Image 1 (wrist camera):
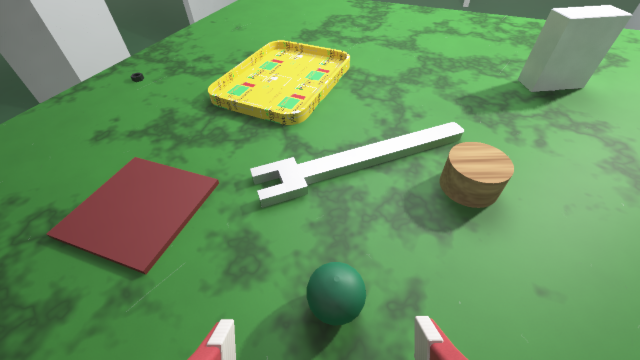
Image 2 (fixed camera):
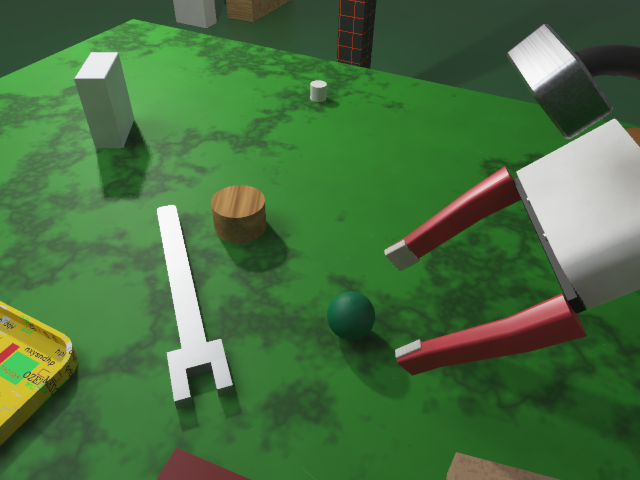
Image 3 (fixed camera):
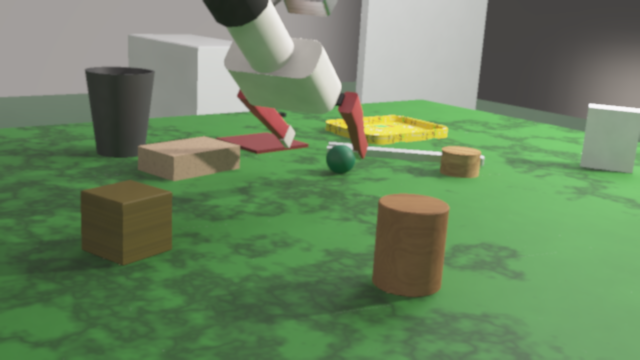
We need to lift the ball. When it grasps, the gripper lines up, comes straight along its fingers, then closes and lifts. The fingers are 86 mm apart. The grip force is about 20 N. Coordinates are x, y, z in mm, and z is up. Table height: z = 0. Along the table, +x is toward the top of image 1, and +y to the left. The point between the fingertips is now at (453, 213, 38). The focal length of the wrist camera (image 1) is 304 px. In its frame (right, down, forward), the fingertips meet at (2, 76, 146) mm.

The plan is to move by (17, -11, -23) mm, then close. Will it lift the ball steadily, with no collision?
No.

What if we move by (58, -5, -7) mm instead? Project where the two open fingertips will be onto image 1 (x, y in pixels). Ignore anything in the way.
(263, 243) and (400, 241)

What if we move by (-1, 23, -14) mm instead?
(196, 351) and (364, 348)

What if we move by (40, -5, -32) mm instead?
(266, 288) and (398, 286)

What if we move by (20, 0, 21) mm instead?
(233, 281) and (414, 278)

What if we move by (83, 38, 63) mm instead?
(167, 129) and (331, 126)
